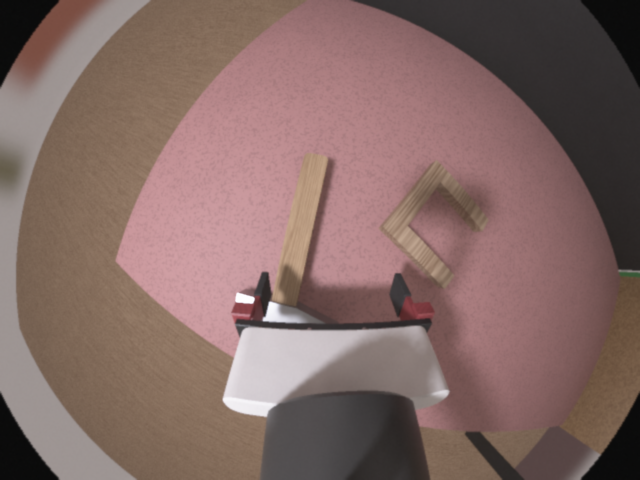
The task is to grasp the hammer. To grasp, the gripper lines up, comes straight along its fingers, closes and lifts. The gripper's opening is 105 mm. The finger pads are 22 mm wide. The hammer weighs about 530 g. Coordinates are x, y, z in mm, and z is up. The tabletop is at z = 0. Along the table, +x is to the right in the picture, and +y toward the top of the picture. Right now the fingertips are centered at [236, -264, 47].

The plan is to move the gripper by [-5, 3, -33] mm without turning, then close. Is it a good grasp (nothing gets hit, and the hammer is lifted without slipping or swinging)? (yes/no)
yes

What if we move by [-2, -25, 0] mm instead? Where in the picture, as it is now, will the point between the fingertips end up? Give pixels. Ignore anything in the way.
[329, 312]

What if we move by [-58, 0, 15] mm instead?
[259, 287]
